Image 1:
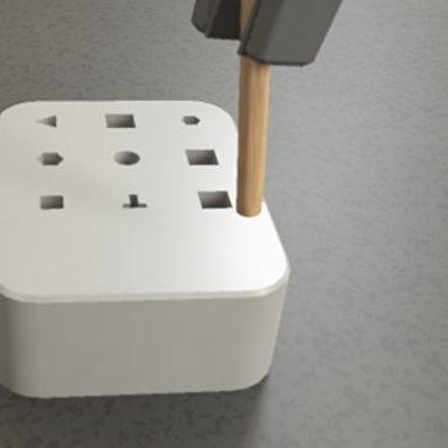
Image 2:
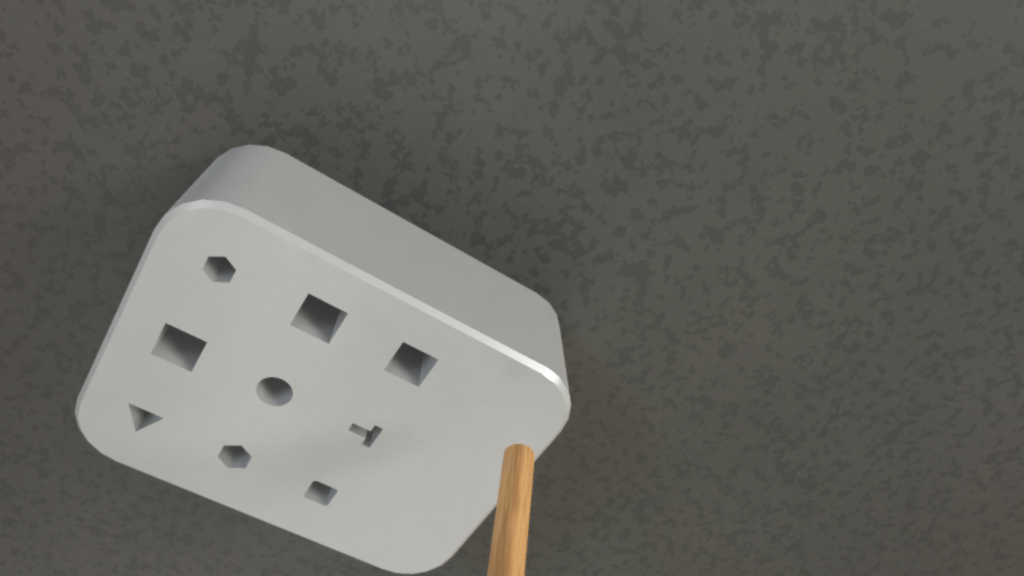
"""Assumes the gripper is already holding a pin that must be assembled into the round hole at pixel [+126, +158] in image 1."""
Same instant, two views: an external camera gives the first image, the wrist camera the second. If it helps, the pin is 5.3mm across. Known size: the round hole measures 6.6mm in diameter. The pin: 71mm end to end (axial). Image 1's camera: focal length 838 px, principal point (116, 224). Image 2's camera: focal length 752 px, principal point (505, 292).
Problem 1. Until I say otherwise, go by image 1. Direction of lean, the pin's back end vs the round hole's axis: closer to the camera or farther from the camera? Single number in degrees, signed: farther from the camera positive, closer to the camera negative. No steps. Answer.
+4

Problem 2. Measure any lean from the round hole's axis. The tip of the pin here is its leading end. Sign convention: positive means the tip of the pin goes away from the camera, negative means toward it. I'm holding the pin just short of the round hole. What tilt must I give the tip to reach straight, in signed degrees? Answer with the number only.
4

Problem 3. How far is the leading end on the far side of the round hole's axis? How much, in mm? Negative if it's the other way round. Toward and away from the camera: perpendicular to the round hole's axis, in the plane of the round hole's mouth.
-34.7

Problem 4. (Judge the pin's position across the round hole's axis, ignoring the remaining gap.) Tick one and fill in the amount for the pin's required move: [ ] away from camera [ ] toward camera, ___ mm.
Away from camera, 34.7 mm

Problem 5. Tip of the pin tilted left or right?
Right

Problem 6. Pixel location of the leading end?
(248, 212)

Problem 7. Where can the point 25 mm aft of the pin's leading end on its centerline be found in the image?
(253, 93)

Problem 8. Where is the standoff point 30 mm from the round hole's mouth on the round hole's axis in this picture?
(132, 40)

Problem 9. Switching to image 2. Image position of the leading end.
(519, 453)

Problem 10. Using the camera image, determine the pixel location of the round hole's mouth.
(274, 391)

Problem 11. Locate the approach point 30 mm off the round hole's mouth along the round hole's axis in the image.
(223, 517)

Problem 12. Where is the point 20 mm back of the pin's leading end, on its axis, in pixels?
(508, 548)

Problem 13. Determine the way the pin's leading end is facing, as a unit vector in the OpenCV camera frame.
[0.09, -0.52, 0.85]

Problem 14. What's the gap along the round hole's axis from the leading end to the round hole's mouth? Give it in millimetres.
11.9 mm

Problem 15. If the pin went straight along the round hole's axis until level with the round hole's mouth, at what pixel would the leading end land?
(517, 409)

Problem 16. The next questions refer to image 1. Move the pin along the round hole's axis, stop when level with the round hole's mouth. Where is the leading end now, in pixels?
(241, 259)
